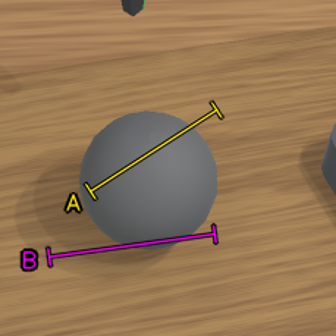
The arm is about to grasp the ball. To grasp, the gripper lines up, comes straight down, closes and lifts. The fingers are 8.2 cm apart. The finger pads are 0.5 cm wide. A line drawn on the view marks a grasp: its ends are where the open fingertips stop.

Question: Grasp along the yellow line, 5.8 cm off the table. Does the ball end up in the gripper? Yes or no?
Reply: No
